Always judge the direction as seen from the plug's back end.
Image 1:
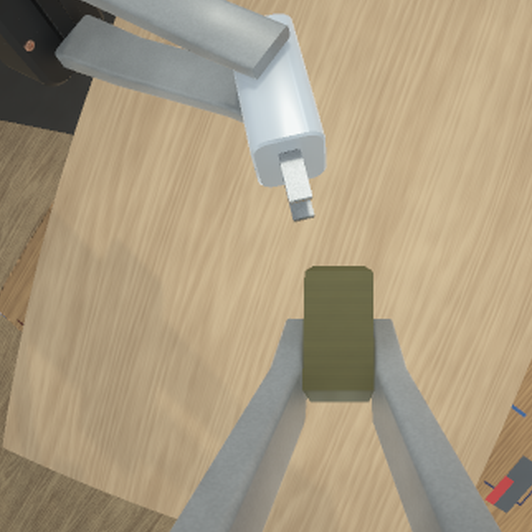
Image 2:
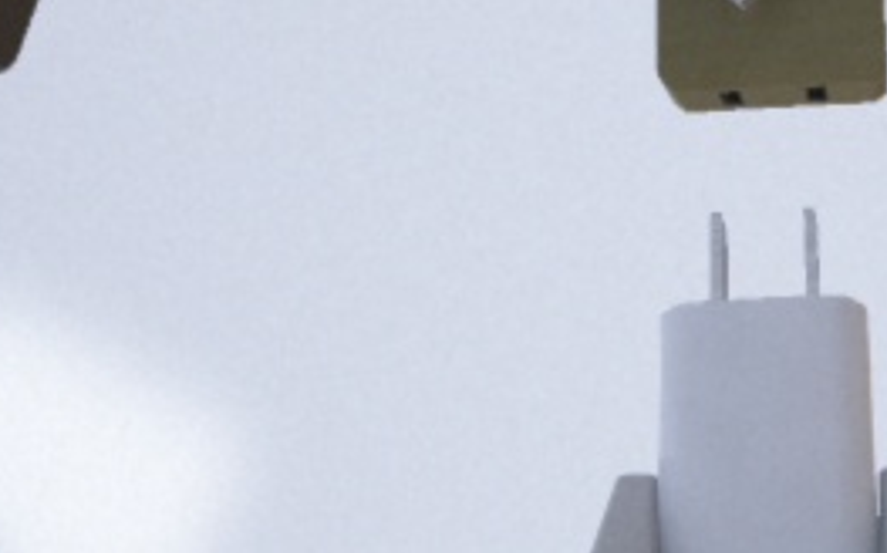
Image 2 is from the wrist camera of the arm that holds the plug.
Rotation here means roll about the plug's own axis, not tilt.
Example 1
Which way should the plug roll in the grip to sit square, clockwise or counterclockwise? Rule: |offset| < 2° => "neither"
clockwise

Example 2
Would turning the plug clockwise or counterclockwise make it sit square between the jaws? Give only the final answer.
clockwise
